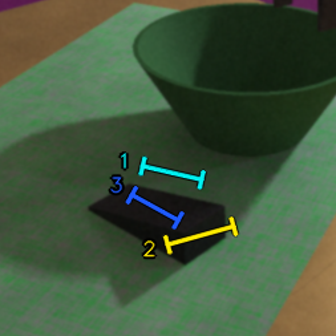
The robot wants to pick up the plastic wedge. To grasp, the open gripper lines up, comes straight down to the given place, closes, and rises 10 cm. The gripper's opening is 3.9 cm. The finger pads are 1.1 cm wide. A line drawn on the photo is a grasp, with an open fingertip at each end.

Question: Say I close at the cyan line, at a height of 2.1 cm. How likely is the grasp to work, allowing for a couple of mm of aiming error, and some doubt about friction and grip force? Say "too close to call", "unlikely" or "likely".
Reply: unlikely
